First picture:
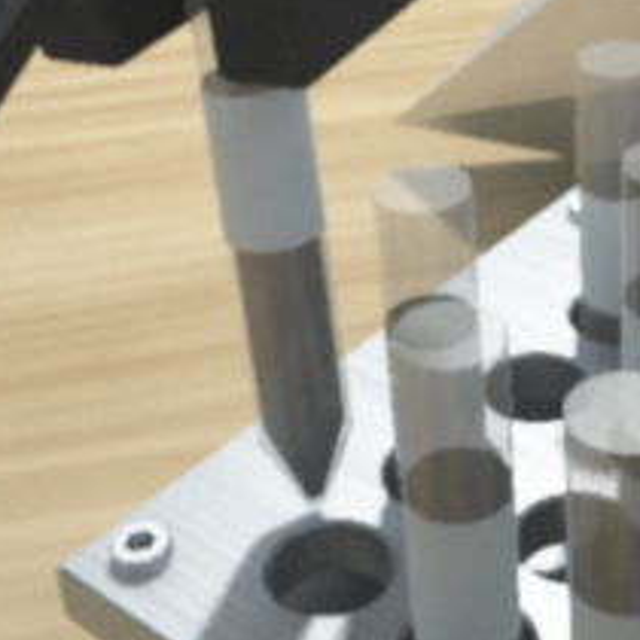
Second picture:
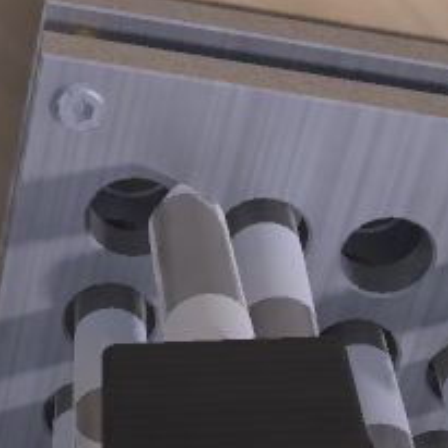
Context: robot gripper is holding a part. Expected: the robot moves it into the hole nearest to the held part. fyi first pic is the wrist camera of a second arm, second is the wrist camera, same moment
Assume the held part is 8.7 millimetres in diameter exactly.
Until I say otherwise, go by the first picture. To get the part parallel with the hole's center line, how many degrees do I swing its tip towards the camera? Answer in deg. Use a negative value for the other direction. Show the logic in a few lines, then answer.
If it were straight, the part would be seen about 49° from end-on
It's seen about 54° from end-on
Its back end leans 54 - 49 = 5° away from the camera, so its tip points towards the camera
Answer: -5
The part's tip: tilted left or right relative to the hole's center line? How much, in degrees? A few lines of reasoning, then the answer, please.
Tip at [315, 499]
30 mm back along its center line: [272, 208]
If it were straight, that would be at [284, 219]
The difference has a component of 10.8 px left
At about 11.89 px/mm, that's 10.8 / 11.89 = 0.9 mm
Its back end leans asin(0.9 / 30) = 2° that way, so its tip points right
Answer: right, 2°
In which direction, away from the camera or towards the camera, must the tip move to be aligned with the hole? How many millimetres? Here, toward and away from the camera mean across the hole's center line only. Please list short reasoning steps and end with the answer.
The first picture: tip at [315, 499], hole at [330, 565]
The second picture: tip at [180, 192], hole at [134, 220]
Let g be the gap along the axis, d the offset away from the first picture's camera, and s the offset to the right in the first picture
s ≈ -0.7 mm
In the first picture it looks 5.9 mm out along the axis: 0.73 g + 0.68 d = 5.9
In the second picture it looks -3.0 mm out along the axis: 0.57 g - 0.47 d + 0.68 s = -3.0
Solving: g = 1.4 mm, d = 7.1 mm
Answer: towards, 7.1 mm
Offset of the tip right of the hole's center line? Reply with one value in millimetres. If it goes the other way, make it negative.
-0.7
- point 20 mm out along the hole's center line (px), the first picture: [310, 380]
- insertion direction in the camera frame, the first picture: [0.05, 0.91, 0.41]
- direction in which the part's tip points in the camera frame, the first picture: [0.10, 0.94, 0.34]
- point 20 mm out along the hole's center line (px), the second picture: [138, 326]
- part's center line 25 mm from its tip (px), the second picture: [204, 313]
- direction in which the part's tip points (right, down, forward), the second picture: [-0.05, -0.40, 0.91]
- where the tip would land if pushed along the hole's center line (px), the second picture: [179, 185]
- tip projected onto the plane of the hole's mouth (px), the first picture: [317, 511]
